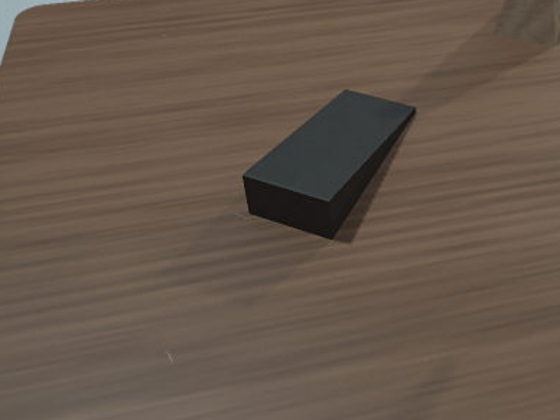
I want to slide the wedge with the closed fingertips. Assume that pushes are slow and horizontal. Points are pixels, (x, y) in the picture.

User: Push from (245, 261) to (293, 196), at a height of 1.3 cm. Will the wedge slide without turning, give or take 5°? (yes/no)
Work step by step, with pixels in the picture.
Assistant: In the picture, it goes mostly up.
The center of mass is at (326, 162). Projected to the push's height, it's at (326, 154).
The push's line passes through the center of mass.
Pushing up, through the center of mass, slides it with almost no turn.
Answer: yes
